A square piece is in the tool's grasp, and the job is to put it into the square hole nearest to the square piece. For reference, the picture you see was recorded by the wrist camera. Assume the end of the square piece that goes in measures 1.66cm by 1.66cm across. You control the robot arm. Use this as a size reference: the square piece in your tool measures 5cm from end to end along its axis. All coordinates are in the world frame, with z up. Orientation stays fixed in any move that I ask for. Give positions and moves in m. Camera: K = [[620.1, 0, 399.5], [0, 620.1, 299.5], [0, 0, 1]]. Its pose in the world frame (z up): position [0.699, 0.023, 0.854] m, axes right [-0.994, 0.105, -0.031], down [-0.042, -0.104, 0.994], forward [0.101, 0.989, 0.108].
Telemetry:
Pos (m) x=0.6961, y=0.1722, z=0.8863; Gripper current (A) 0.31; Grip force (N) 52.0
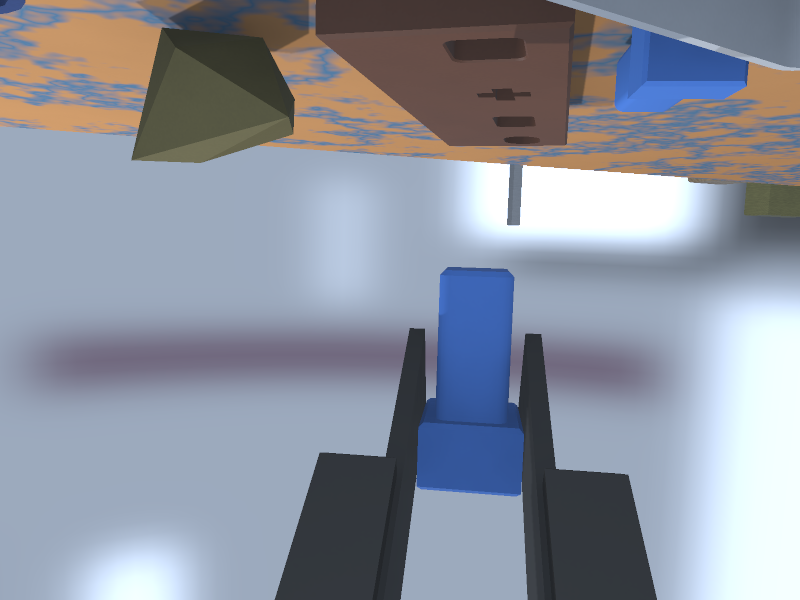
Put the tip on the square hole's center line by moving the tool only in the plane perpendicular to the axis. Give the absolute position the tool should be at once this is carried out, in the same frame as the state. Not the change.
x=0.6962, y=0.1721, z=0.8863
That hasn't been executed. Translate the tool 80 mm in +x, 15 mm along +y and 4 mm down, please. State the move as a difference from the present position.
x=0.0800, y=0.0150, z=-0.0040
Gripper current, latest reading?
0.31 A
